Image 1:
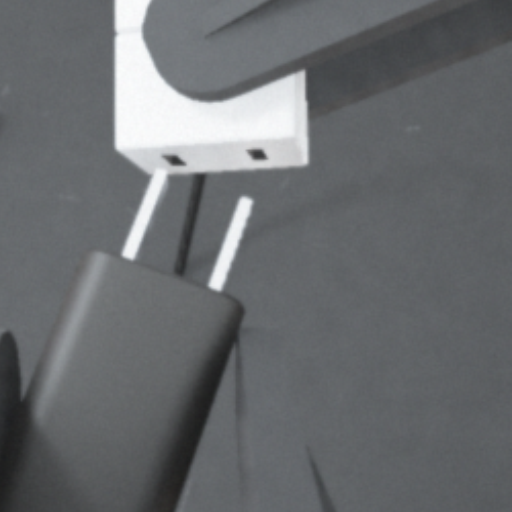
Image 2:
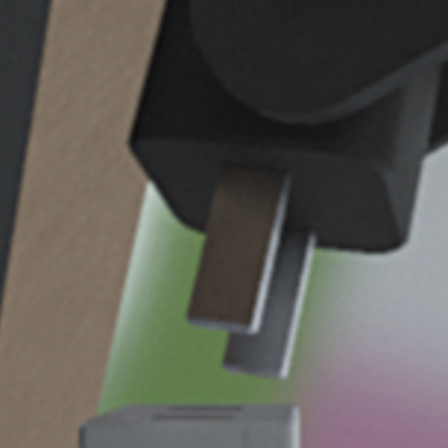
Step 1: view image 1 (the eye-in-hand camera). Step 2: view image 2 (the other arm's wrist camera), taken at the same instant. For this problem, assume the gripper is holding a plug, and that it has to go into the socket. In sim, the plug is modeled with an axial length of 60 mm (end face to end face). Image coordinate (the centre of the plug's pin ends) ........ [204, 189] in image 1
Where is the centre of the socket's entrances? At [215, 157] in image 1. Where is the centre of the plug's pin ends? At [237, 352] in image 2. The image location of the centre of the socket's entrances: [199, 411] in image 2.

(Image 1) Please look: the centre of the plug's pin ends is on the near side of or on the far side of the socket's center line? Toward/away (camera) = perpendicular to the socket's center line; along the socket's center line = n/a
near side
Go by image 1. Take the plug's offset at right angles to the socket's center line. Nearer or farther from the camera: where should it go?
farther
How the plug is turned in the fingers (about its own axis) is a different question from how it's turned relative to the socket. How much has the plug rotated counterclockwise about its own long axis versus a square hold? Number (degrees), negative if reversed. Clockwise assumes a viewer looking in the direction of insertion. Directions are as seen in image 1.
-1
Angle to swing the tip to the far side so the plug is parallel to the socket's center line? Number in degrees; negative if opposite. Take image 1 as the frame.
-8
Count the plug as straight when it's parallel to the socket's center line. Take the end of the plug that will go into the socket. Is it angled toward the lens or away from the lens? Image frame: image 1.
Away from the lens
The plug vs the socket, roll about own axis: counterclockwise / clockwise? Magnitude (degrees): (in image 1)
clockwise, 13°
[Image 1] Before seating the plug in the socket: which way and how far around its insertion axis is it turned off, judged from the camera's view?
clockwise 13°
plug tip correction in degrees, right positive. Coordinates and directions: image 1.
-20
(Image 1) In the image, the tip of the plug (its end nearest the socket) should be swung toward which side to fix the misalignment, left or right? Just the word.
left
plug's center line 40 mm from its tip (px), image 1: [103, 456]
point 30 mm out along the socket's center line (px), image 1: [218, 360]
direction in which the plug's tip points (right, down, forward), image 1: [0.34, -0.91, 0.24]
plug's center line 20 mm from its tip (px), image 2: [280, 162]
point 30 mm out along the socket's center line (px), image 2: [198, 86]
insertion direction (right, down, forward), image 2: [0.00, 1.00, 0.04]
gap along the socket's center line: 5.5 mm
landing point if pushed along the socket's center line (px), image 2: [237, 411]
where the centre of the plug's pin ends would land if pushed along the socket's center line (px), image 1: [204, 152]
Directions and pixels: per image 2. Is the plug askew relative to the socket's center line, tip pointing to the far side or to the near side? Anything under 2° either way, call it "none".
near side
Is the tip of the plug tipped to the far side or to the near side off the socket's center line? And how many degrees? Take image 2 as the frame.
near side, 18°
